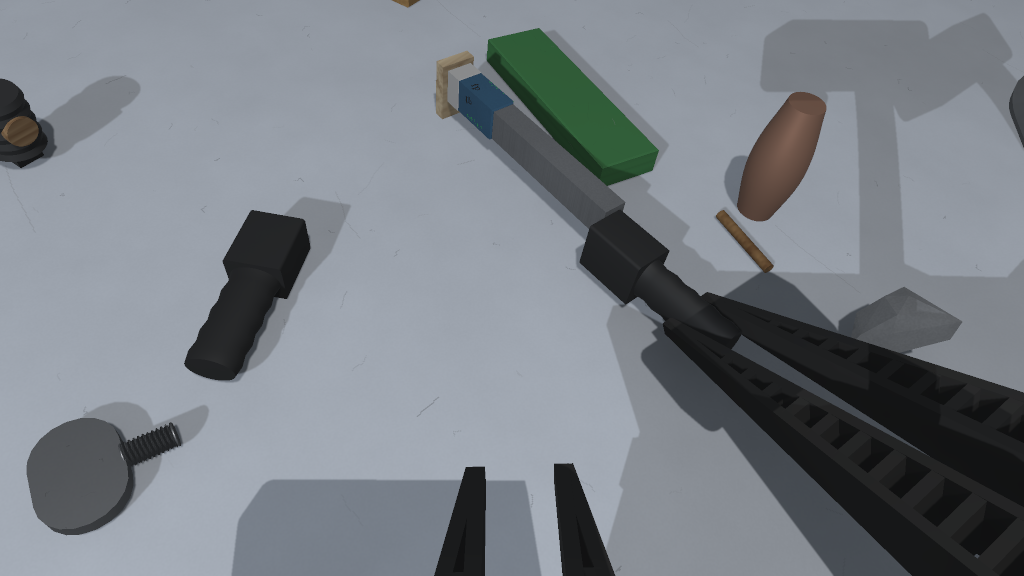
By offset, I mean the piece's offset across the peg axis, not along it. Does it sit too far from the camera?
No.
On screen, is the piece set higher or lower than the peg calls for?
lower
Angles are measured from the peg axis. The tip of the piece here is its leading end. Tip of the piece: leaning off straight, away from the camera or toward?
Toward
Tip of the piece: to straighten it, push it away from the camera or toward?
Away
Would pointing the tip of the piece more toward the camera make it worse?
Yes
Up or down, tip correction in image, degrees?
Up 2°
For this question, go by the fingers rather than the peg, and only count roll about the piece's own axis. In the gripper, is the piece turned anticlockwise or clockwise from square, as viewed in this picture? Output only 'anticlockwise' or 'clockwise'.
clockwise
